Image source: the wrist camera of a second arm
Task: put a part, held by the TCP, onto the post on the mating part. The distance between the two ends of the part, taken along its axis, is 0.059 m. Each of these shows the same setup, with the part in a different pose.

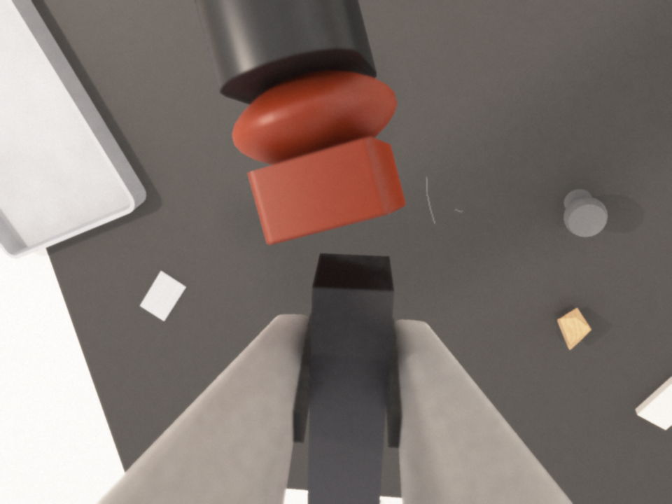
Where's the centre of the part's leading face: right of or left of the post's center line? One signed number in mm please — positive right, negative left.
-1.8
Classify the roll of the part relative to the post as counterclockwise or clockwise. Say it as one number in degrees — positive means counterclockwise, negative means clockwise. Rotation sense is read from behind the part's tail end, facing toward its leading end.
-9
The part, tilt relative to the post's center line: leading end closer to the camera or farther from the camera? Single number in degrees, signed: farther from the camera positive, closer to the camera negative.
-13
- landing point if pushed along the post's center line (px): [341, 270]

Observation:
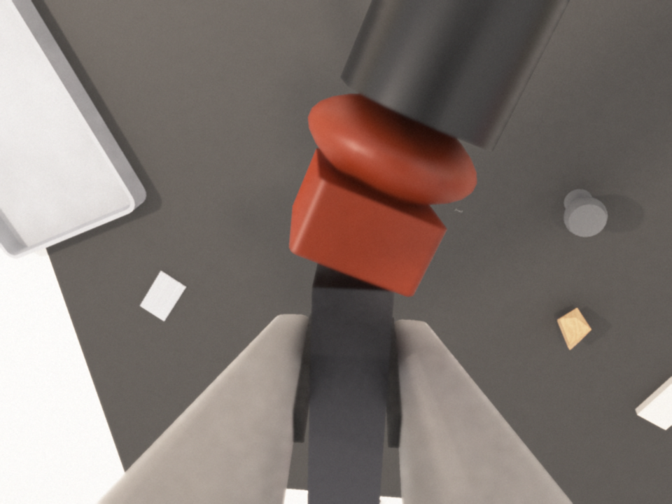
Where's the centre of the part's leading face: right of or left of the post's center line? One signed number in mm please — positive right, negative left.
-1.1
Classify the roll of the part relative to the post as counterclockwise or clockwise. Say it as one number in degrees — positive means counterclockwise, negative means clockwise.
6
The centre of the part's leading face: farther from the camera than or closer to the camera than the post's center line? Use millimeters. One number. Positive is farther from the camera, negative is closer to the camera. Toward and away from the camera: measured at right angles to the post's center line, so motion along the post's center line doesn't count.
-3.2
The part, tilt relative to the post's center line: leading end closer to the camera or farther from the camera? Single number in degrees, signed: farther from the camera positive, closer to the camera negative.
0
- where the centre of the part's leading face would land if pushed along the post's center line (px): [345, 278]

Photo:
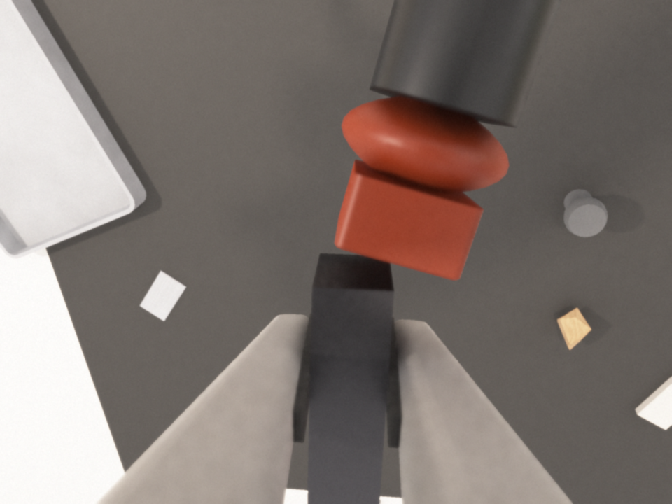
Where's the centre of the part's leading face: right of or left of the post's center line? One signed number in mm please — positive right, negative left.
5.3
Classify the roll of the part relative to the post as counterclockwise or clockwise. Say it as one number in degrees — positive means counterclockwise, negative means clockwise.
0
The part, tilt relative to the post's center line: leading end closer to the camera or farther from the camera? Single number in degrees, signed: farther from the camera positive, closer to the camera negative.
-4
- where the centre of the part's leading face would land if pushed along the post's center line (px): [390, 271]

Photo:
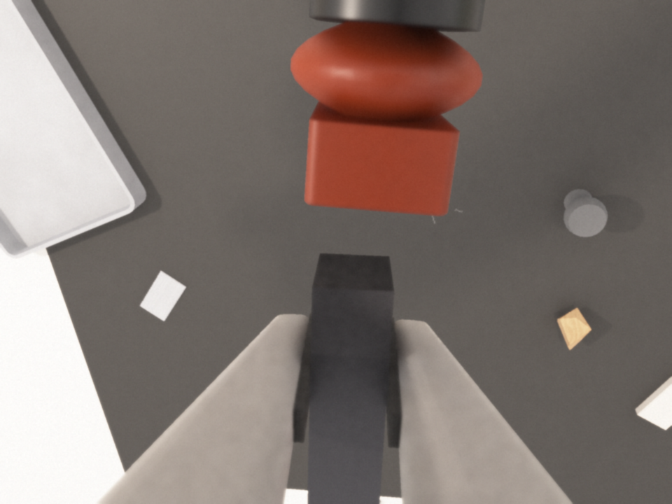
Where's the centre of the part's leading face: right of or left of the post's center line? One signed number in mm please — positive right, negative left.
2.1
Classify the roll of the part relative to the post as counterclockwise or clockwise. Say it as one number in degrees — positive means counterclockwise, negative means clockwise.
1
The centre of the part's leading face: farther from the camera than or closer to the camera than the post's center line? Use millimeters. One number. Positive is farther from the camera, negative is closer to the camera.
-4.3
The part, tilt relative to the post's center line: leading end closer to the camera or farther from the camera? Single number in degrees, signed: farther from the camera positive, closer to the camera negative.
2
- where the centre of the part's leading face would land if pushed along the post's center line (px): [368, 282]

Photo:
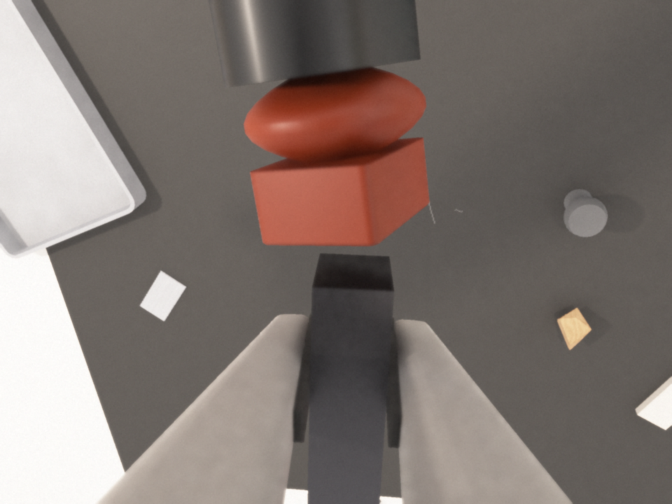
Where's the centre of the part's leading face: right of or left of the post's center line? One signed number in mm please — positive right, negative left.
-0.7
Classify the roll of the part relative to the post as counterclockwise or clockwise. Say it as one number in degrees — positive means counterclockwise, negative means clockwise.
-24
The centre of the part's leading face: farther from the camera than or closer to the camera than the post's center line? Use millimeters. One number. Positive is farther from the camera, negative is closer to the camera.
-1.6
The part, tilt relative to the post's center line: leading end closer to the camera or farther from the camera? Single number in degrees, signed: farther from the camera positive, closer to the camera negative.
0
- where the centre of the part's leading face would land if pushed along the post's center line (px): [348, 274]

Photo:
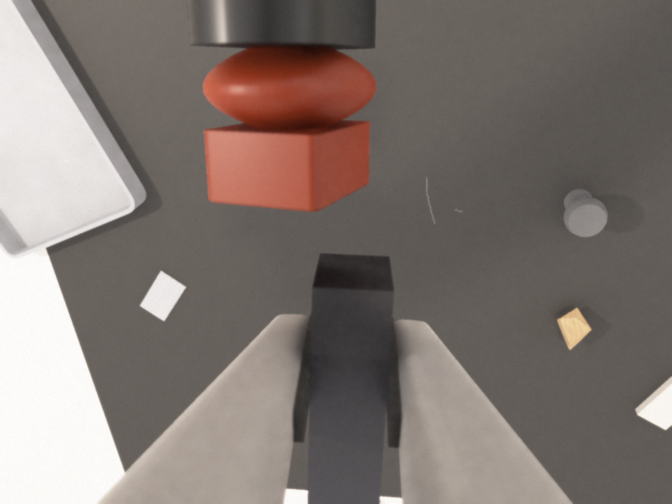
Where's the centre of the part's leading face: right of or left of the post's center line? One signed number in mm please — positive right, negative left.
-8.9
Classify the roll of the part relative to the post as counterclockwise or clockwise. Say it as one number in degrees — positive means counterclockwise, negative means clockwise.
-20
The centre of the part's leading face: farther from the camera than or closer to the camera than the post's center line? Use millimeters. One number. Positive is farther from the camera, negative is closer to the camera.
4.4
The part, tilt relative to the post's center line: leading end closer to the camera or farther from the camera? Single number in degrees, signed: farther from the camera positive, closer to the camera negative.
0
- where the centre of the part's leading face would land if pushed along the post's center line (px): [293, 259]

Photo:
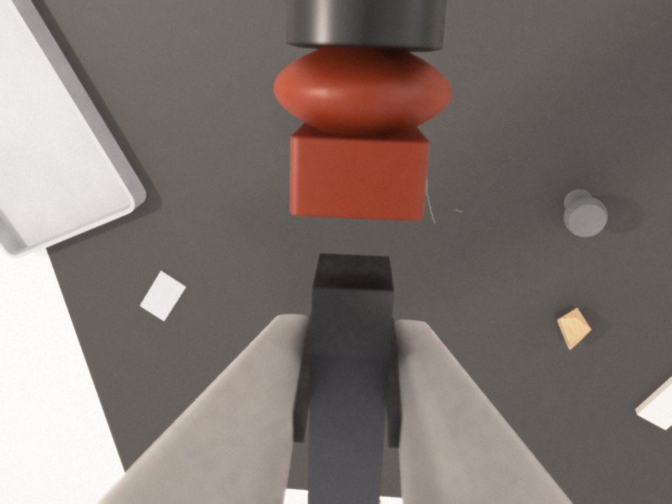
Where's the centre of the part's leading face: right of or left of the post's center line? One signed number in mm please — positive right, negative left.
0.0
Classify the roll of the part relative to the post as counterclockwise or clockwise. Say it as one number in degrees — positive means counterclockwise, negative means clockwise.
0
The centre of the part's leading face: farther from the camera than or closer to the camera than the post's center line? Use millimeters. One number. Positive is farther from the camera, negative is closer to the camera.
0.0
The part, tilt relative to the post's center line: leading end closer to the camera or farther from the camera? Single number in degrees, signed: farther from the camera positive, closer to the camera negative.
0
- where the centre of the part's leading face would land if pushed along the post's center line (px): [353, 270]
